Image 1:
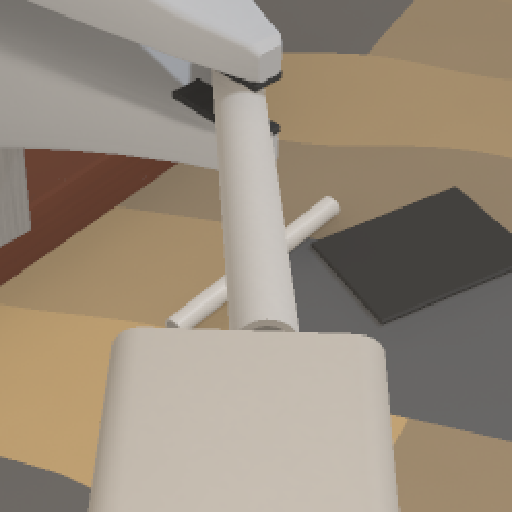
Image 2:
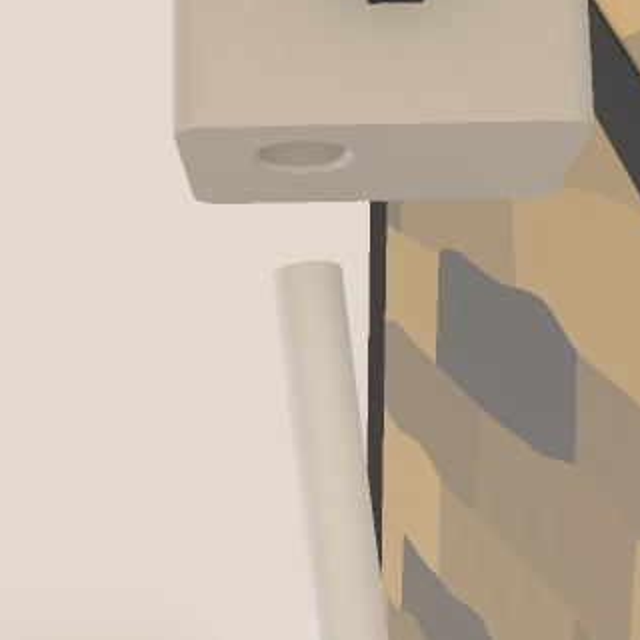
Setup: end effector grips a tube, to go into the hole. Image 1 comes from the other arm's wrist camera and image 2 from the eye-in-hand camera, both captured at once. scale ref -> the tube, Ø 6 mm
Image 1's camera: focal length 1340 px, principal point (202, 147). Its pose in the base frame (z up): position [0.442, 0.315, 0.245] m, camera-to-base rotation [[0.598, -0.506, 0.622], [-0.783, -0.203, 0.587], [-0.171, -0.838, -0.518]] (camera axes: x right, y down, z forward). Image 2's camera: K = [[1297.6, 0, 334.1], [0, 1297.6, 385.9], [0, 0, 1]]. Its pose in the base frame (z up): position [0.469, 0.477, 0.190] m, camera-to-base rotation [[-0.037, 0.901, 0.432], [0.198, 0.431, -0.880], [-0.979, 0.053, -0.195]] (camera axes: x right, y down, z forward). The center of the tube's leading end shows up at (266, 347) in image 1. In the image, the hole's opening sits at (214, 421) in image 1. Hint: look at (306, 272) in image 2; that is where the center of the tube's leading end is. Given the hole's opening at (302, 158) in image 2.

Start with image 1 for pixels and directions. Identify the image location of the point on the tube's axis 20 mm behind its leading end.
(252, 219)
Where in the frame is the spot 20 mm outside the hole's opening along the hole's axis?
(223, 259)
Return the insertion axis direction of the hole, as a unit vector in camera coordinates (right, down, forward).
[-0.05, 0.58, -0.81]
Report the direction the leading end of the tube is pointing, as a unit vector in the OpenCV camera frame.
[0.03, 0.50, -0.86]
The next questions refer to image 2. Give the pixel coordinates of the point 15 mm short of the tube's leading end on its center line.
(327, 444)
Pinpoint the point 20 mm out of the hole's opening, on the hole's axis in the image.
(307, 395)
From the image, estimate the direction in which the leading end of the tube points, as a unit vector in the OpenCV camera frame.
[-0.12, -0.97, 0.22]
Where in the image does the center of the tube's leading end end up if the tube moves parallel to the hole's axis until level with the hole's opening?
(304, 173)
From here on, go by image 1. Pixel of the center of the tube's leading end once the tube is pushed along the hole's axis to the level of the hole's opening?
(265, 424)
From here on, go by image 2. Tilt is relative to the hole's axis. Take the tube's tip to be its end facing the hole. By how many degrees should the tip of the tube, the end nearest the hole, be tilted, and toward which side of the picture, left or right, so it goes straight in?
5° to the right
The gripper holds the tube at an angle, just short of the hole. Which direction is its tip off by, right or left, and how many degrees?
Left, 5 degrees
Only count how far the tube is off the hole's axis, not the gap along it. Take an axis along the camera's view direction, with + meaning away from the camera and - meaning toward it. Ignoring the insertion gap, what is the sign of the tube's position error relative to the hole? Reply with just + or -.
+
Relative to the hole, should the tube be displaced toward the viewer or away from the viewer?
Toward the viewer
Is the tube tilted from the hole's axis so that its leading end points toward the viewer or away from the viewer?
away
